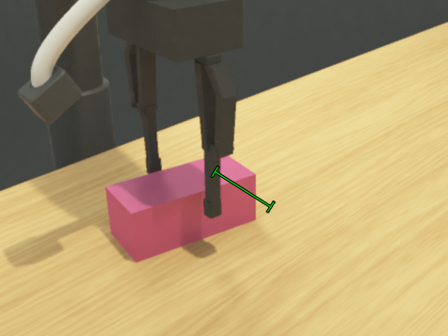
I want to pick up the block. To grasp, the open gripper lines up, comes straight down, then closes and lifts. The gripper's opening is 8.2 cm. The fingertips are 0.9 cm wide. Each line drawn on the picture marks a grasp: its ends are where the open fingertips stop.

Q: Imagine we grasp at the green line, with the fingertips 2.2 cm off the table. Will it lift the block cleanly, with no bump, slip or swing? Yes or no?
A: Yes
